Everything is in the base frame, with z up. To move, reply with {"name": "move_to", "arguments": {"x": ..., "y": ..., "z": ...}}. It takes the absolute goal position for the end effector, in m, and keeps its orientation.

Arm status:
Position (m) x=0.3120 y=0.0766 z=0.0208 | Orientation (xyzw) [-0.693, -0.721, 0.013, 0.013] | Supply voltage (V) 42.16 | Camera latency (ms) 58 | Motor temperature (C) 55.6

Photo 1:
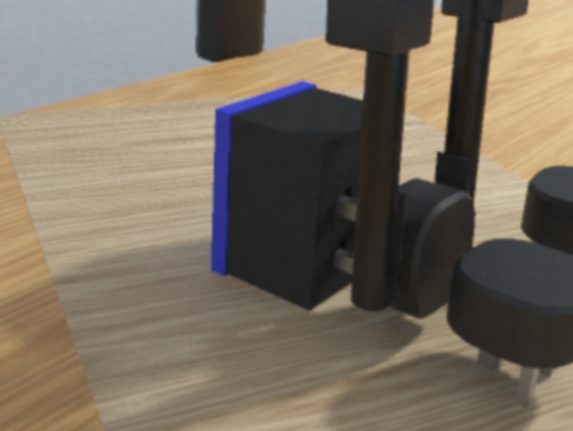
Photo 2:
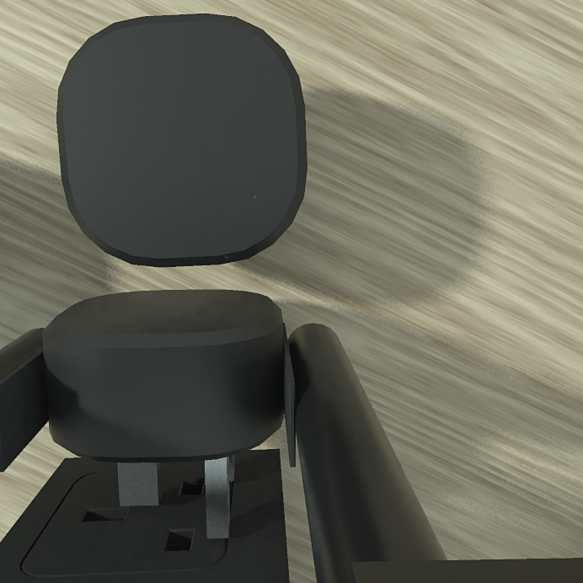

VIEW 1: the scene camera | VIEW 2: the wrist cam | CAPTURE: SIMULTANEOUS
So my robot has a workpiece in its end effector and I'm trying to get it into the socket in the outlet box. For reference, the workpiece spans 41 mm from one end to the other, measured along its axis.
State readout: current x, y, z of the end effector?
x=0.3120 y=0.0766 z=0.0208
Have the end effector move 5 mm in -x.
{"name": "move_to", "arguments": {"x": 0.3070, "y": 0.0766, "z": 0.0208}}
